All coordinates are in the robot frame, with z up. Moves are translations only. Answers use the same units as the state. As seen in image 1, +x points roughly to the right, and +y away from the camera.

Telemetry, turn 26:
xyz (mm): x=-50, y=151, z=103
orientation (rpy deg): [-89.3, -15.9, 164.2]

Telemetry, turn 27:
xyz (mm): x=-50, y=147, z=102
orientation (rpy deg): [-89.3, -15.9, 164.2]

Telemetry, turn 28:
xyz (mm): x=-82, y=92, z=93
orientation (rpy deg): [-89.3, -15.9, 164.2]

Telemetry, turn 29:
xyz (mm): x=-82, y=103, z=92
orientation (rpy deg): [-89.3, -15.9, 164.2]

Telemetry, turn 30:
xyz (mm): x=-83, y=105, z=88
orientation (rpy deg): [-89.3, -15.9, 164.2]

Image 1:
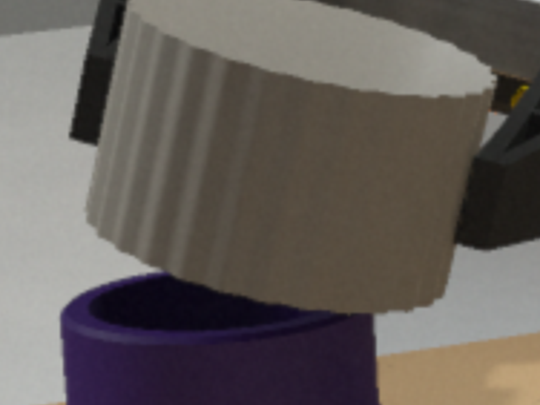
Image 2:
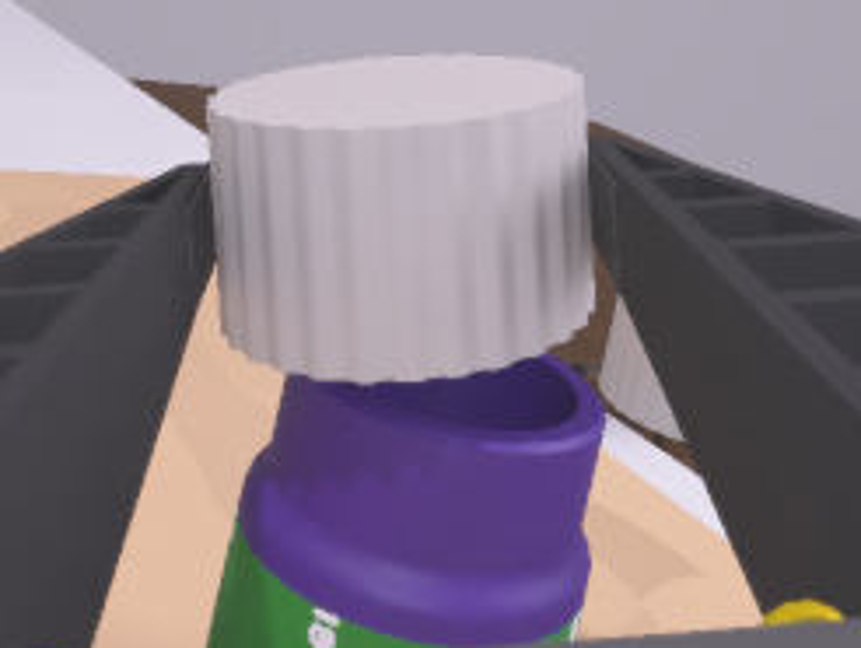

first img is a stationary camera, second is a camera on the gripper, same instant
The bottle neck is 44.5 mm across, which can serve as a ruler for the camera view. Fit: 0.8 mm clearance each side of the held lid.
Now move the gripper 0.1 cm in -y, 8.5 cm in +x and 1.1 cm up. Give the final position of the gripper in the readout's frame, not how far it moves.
x=2, y=104, z=99
